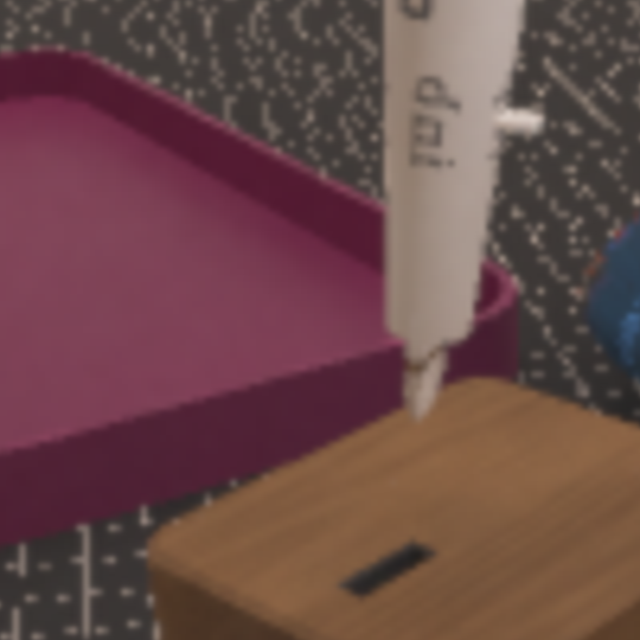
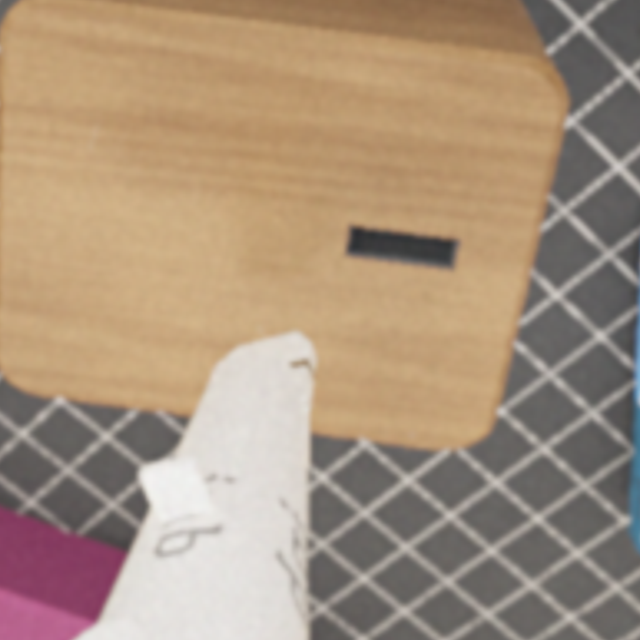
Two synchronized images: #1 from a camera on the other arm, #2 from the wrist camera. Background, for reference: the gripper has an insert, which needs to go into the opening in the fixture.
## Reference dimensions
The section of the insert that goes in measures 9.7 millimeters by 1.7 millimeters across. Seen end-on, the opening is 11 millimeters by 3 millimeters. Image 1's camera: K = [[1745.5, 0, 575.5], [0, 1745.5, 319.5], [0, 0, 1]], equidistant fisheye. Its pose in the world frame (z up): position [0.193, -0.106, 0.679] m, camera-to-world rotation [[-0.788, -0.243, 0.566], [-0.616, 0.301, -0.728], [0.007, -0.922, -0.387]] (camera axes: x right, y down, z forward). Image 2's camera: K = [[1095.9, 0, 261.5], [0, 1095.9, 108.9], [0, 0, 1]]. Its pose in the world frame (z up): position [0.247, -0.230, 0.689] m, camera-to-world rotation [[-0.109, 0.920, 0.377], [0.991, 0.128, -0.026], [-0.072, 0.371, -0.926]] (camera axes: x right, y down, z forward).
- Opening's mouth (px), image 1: [388, 568]
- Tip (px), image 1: [423, 408]
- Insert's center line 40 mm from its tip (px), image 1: [450, 46]
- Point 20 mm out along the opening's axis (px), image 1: [379, 394]
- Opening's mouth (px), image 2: [401, 247]
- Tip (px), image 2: [269, 344]
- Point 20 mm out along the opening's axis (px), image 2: [412, 357]
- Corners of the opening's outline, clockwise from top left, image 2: [352, 228], [455, 242], [450, 267], [348, 253]
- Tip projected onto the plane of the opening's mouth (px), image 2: [276, 282]
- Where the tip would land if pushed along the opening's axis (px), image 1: [426, 504]
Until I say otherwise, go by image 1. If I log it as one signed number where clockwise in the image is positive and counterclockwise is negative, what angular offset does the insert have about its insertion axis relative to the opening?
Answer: -26°
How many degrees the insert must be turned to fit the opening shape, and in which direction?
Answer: 26° clockwise
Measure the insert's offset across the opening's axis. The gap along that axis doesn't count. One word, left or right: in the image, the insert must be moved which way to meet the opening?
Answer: left
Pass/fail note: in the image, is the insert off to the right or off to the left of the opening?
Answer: Off to the right
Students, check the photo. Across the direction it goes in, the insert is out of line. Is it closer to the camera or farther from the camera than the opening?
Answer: Farther
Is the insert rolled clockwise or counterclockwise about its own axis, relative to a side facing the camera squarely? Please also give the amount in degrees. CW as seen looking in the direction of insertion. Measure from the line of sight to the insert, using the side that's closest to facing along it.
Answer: Hard to tell from this view: probably between 40° clockwise and 8° clockwise. I'd look again from closer, or from another side.
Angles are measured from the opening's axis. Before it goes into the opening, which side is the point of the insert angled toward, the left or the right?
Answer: It's angled toward the left.
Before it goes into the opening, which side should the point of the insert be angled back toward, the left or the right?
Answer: It should be angled back toward the right.
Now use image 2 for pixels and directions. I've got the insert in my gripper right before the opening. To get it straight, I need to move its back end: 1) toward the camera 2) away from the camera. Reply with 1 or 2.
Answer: 2
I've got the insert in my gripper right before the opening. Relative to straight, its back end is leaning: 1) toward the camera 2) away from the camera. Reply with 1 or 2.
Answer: 1
